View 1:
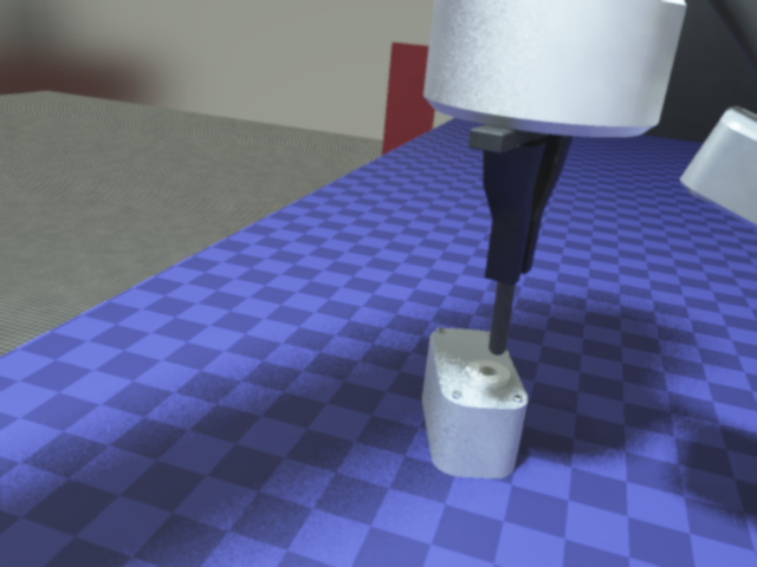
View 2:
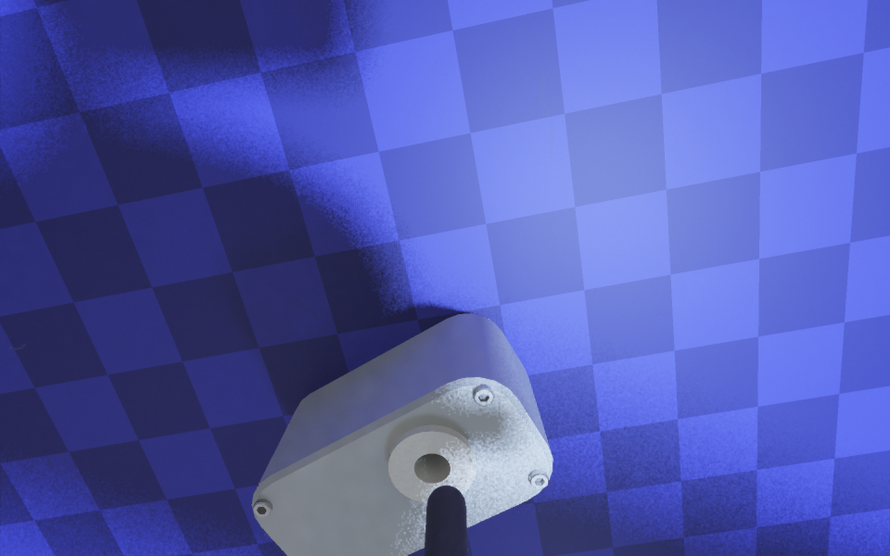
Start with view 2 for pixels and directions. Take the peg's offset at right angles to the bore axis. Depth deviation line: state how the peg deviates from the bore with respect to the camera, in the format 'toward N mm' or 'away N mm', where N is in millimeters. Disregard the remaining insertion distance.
toward 3.3 mm

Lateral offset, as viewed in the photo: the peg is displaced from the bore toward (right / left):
Right

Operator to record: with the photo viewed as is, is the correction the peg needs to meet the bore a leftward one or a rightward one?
Leftward

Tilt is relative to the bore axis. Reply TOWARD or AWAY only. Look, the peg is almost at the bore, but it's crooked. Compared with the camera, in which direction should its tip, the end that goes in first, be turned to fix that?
AWAY

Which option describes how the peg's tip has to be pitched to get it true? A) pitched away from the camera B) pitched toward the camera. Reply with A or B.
A

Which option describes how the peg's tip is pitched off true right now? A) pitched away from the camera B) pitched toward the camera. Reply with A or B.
B
